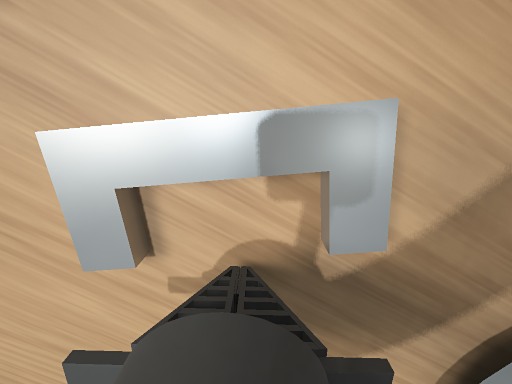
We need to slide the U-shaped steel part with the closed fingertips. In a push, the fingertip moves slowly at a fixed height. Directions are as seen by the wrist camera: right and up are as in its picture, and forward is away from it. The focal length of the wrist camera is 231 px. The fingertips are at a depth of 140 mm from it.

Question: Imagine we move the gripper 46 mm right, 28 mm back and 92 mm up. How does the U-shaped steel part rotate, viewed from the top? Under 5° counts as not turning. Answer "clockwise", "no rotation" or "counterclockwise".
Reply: counterclockwise

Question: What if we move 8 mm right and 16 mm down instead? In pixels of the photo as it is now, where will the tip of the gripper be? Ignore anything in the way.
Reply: [253, 302]
